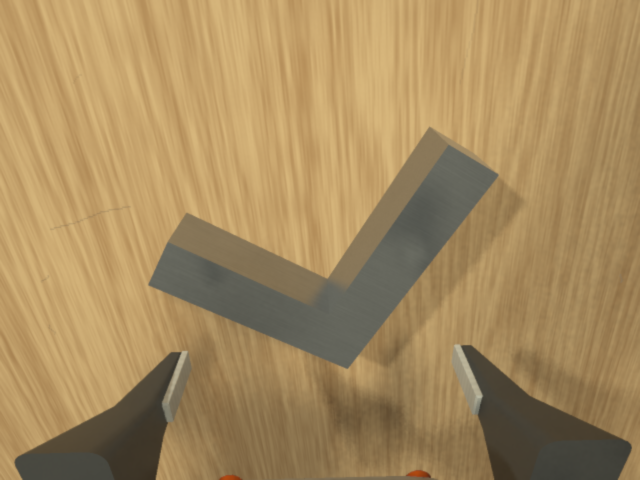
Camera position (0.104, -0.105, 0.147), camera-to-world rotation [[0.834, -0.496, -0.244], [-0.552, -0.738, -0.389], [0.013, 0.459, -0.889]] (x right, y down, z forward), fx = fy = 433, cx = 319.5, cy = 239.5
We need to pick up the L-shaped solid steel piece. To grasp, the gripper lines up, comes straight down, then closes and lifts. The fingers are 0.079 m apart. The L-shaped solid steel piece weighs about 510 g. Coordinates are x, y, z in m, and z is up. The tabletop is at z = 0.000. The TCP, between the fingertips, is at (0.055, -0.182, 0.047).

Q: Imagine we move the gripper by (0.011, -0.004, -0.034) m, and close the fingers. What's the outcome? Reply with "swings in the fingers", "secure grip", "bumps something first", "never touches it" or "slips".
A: bumps something first
